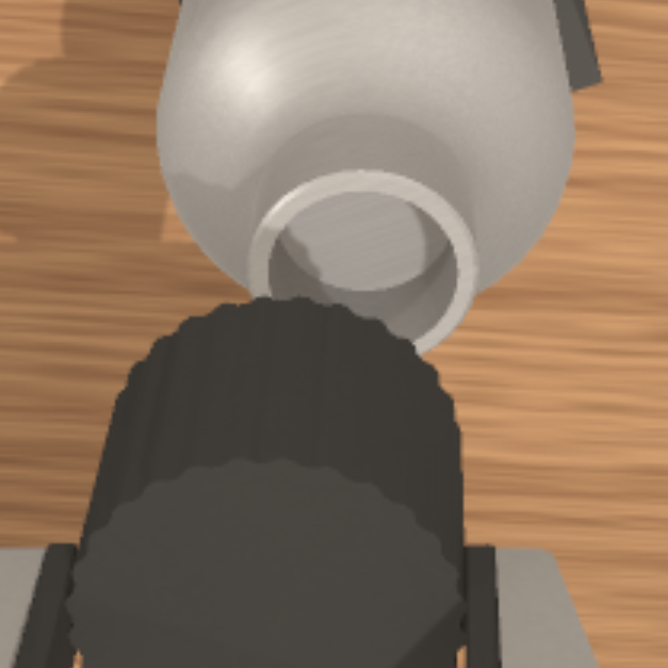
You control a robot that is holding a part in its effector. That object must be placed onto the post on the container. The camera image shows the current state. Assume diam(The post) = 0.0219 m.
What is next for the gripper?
Shift the part 5.7 mm to the right and 5.5 mm further from the camera. Then push it straight on.
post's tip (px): (363, 274)
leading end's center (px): (286, 446)
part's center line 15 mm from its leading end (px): (272, 571)
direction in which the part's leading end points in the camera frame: [-0.02, -0.45, 0.89]
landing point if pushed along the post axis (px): (304, 221)
